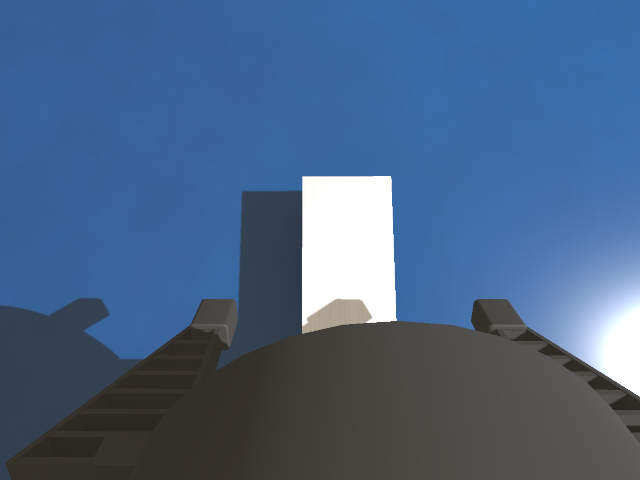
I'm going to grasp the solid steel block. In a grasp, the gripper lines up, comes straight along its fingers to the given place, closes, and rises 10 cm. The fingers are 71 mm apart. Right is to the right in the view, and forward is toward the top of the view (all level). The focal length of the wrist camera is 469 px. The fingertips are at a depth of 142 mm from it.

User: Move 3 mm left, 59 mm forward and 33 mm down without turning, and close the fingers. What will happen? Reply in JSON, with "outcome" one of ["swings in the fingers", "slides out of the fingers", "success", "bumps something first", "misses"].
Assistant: {"outcome": "misses"}

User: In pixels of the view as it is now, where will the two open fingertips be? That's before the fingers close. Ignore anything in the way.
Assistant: (249, 166) and (428, 166)

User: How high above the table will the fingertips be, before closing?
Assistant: 39 mm
